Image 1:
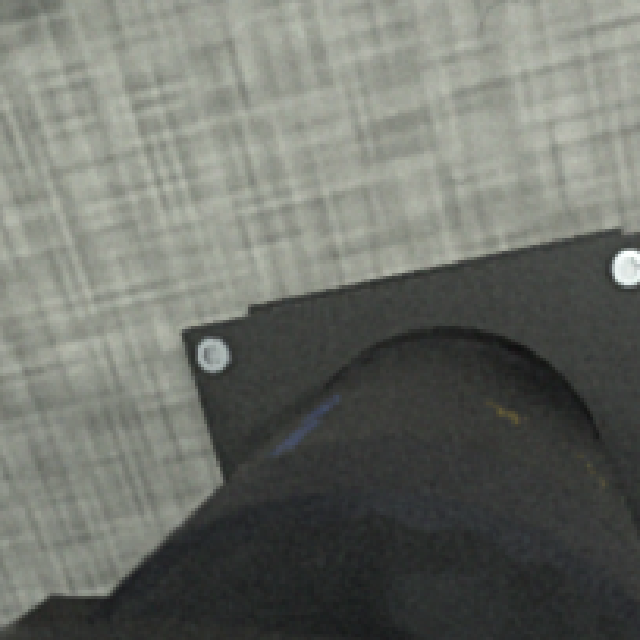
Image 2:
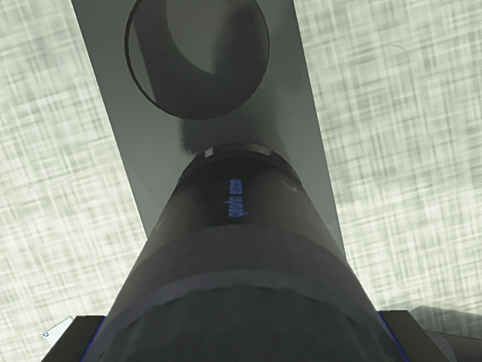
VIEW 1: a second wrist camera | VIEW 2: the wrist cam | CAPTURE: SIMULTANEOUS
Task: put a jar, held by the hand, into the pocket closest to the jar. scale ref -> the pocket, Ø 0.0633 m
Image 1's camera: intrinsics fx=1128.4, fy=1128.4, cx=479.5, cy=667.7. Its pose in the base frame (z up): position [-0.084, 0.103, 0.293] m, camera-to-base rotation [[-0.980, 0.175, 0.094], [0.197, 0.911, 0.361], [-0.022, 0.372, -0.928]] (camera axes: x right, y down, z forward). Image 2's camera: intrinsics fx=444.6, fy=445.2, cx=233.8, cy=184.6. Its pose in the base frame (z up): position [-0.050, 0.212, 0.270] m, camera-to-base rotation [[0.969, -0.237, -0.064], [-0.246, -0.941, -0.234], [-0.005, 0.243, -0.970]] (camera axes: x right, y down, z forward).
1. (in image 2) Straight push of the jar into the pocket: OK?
Yes. It's lined up and straight, so guide it straight in.
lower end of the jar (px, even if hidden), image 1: (446, 507)
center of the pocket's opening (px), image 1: (449, 489)
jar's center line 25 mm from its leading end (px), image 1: (439, 542)
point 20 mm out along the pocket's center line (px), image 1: (444, 513)
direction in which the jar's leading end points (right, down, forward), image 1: [0.02, -0.37, 0.93]
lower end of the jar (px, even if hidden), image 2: (239, 218)
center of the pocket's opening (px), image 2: (239, 208)
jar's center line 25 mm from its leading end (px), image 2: (239, 238)
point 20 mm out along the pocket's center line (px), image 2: (239, 222)
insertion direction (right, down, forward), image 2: [0.00, -0.24, 0.97]
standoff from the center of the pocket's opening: 15 mm
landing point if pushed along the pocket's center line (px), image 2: (238, 208)
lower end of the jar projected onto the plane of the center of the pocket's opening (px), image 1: (450, 489)
